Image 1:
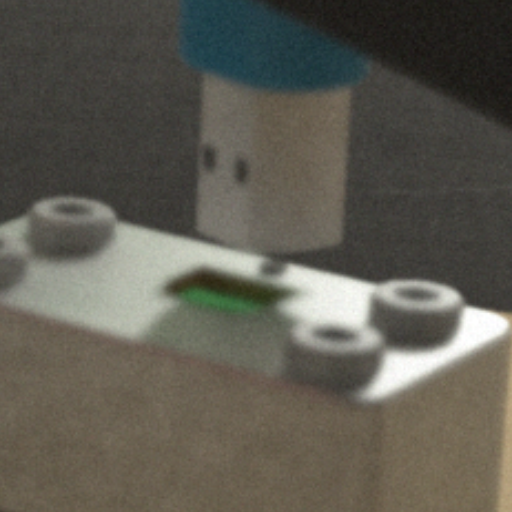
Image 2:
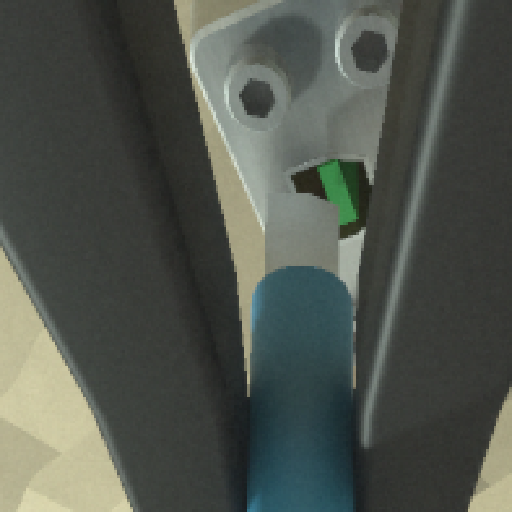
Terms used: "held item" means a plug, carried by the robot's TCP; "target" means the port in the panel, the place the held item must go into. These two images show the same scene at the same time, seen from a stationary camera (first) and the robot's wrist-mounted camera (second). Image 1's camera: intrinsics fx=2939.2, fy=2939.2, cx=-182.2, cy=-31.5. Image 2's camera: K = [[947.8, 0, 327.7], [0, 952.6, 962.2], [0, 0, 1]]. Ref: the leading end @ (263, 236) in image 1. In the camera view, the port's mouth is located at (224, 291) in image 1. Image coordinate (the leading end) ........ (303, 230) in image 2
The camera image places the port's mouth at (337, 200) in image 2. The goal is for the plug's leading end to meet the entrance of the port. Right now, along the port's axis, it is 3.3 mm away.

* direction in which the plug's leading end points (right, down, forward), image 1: [-0.02, 0.98, 0.22]
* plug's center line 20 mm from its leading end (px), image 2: (302, 390)
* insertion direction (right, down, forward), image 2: [0.01, -0.97, 0.23]
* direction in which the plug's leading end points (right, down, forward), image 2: [0.00, -0.97, 0.23]
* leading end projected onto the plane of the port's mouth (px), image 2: (303, 205)
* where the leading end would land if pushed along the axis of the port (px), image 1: (260, 281)

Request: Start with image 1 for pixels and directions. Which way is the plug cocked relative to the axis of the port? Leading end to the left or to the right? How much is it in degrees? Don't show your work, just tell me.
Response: 1 degree right

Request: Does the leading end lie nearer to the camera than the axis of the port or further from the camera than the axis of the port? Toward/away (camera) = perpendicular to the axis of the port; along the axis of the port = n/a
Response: further

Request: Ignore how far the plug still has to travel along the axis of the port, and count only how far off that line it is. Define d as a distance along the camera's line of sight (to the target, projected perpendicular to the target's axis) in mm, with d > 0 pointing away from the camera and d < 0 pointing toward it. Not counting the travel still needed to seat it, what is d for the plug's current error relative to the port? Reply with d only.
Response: 2.7

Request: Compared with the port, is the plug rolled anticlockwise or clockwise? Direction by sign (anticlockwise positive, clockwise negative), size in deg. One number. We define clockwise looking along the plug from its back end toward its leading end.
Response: -20

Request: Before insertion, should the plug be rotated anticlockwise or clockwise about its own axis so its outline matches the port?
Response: anticlockwise
